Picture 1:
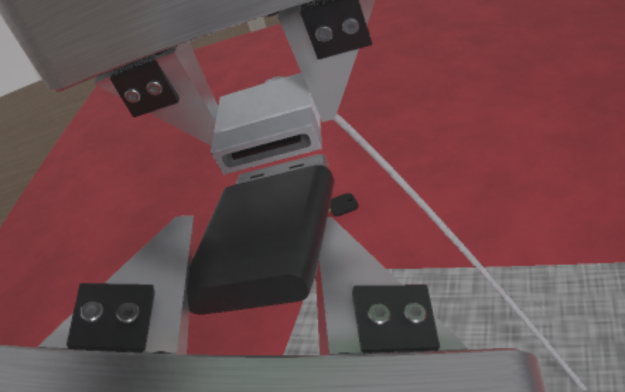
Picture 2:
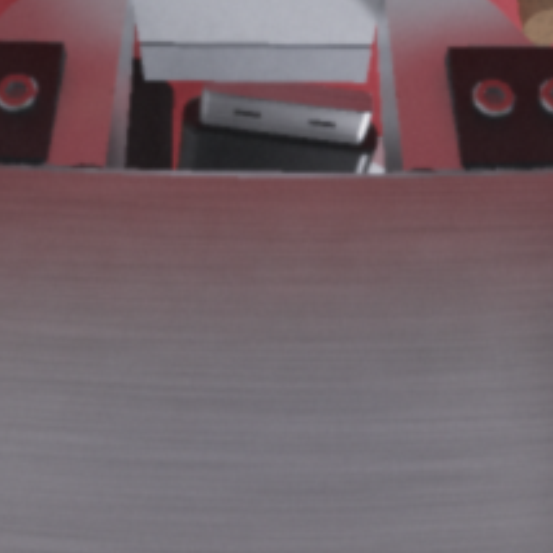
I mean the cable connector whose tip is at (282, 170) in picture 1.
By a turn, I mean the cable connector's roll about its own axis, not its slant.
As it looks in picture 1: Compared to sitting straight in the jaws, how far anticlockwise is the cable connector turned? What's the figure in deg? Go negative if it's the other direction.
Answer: 25
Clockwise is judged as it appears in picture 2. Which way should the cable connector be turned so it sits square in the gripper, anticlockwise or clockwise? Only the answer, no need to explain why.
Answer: Anticlockwise
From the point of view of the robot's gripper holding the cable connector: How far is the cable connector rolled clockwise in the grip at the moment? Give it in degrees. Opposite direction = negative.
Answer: -25
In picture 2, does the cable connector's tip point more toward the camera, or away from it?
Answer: Toward
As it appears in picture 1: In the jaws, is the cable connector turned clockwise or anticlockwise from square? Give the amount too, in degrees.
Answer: 25 degrees anticlockwise
